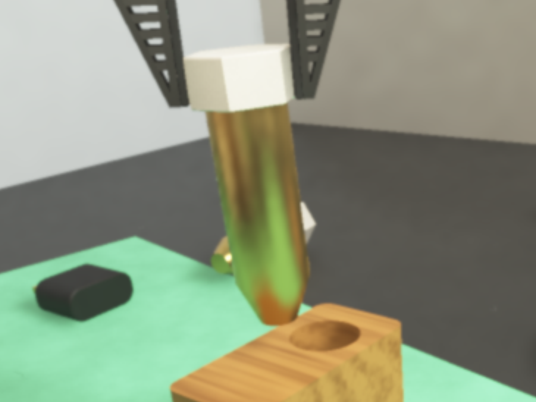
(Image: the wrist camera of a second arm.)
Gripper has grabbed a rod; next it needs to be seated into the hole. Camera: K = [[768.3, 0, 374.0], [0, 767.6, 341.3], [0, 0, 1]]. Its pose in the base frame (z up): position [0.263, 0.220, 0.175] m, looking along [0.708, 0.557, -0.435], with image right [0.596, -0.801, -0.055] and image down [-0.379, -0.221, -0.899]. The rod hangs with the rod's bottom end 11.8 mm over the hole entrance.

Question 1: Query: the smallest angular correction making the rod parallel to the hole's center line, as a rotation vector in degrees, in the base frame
[1, 1, 0]
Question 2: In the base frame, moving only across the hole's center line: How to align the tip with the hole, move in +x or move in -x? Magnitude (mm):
+x, 16.0 mm
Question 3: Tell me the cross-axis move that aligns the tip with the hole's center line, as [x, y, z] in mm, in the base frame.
[16.0, -6.8, 0.0]
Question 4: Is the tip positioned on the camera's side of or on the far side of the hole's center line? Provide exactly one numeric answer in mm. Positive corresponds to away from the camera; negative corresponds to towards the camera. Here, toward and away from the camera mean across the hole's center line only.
-6.8
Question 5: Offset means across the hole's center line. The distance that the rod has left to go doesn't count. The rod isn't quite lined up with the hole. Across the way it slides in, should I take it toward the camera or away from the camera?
away
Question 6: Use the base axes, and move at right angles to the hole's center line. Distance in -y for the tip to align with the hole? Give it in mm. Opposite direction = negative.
+6.8
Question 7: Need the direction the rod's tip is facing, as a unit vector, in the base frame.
[0.02, -0.02, -1.00]
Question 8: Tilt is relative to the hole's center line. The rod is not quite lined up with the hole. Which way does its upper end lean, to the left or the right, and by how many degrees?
To the left, 2°
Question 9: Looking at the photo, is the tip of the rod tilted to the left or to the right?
To the right.
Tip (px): [279, 318]
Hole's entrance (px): [324, 335]
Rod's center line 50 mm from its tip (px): [257, 180]
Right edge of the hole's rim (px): [360, 331]
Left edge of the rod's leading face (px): [260, 320]
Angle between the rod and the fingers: 3°
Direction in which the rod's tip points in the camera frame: [0.09, 0.90, 0.44]
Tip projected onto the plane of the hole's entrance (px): [282, 347]
